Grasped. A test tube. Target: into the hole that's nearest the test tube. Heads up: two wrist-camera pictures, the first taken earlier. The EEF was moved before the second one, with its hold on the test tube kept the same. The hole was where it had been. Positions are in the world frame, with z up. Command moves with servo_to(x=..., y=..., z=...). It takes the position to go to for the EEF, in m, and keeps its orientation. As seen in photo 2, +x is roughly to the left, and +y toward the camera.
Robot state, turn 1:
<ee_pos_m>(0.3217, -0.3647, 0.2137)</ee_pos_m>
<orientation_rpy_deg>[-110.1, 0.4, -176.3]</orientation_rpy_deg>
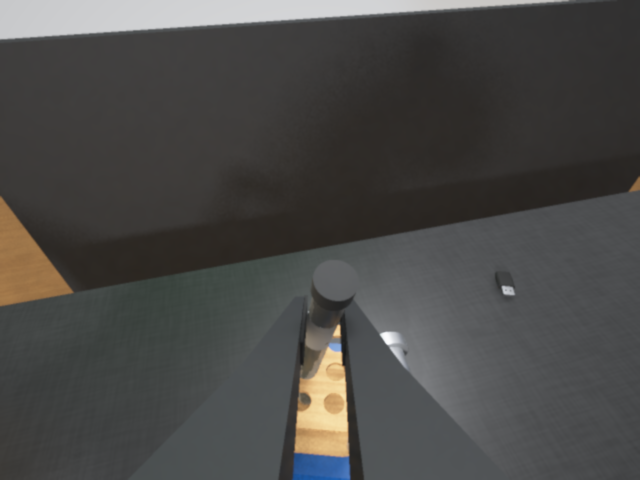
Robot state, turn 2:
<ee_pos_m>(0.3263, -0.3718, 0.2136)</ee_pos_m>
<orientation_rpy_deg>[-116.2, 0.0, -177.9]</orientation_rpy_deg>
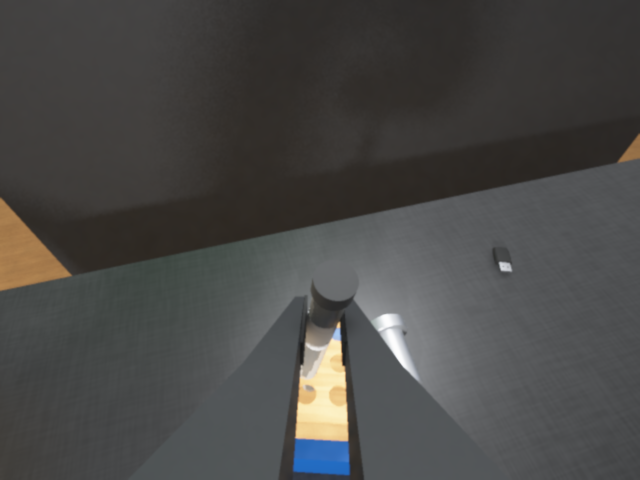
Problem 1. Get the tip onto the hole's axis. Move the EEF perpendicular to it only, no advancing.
servo_to(x=0.3279, y=-0.3731, z=0.2136)

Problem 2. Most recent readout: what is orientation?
[-116.2, 0.0, -177.9]
